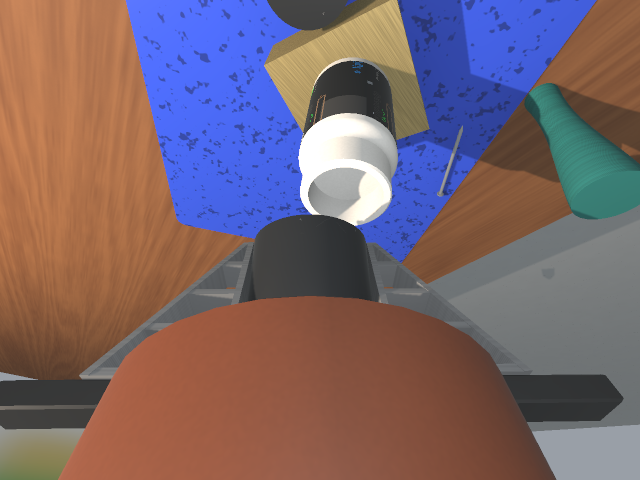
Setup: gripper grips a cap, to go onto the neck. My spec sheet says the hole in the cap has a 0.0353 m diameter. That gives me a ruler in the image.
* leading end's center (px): (310, 246)

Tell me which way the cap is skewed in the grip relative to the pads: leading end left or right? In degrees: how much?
0°
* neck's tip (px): (345, 197)

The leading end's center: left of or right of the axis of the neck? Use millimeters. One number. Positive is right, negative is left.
-10.7
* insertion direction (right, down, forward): [0.09, -0.77, 0.63]

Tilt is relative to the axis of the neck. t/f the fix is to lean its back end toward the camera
true

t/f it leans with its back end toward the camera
false
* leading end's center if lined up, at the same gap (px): (342, 242)
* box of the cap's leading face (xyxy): [254, 213, 365, 270]
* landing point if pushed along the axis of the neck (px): (316, 201)

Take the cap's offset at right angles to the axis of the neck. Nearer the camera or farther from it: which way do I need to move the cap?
Nearer the camera.

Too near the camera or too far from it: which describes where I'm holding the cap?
Too far from it.

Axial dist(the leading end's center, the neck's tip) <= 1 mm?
no
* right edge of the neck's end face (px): (389, 201)
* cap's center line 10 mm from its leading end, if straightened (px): (306, 271)

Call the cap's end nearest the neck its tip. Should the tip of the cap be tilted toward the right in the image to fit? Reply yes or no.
yes
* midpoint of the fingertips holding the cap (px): (310, 252)
